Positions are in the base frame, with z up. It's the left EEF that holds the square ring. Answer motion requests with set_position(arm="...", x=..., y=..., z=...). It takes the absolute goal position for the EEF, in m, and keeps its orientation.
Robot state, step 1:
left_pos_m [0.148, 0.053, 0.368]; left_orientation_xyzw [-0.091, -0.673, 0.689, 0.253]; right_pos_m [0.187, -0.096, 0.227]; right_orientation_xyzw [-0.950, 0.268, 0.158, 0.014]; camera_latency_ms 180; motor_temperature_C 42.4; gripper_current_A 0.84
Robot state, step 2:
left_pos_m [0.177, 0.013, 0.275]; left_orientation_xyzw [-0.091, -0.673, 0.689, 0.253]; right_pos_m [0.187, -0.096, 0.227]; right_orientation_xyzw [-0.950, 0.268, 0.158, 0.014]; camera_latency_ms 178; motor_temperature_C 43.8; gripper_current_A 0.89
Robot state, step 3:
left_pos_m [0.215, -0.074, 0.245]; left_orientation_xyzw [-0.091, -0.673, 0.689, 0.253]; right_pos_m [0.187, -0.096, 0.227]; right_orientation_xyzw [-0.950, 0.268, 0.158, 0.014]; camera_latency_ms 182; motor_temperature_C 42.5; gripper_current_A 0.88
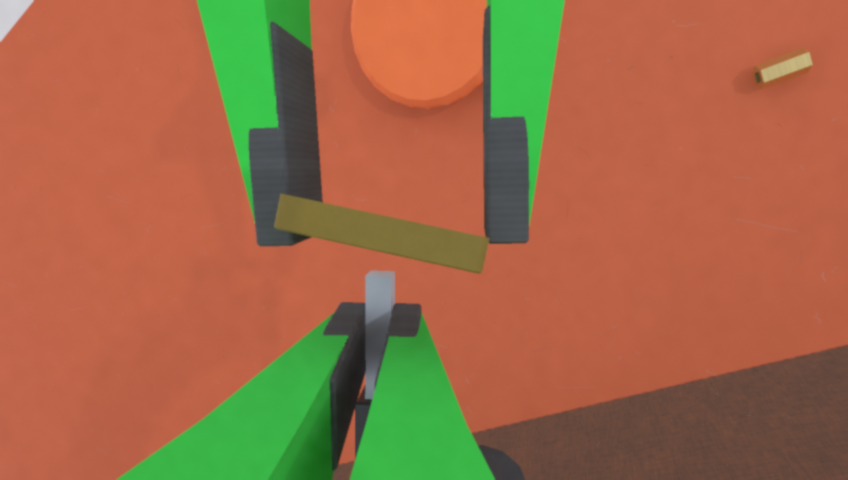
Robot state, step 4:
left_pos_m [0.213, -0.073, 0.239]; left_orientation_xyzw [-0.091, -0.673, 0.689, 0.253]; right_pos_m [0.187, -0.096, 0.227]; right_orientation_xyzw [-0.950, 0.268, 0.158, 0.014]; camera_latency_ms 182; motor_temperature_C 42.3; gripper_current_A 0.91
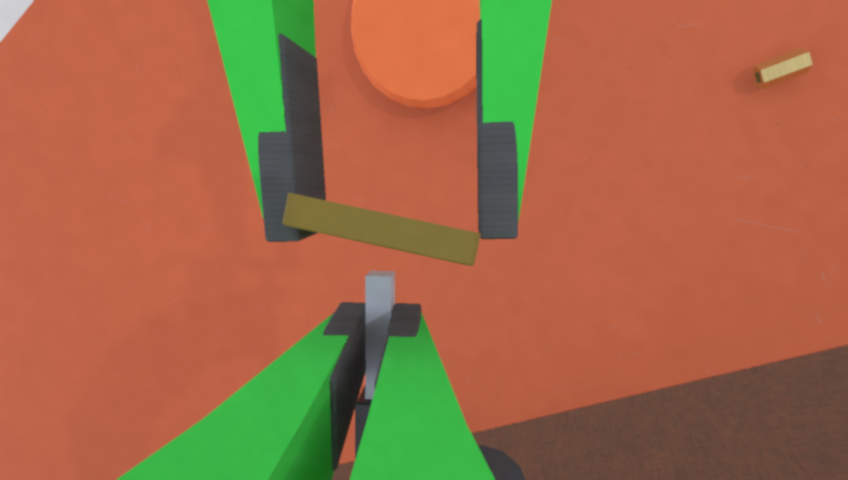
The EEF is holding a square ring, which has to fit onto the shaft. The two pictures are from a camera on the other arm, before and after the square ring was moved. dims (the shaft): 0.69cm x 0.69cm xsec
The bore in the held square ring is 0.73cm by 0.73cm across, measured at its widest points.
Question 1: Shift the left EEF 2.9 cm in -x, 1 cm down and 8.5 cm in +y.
set_position(arm="left", x=0.184, y=0.012, z=0.229)
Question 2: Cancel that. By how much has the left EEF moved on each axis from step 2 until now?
[0.036, -0.086, -0.036]
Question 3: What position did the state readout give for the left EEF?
[0.213, -0.073, 0.239]
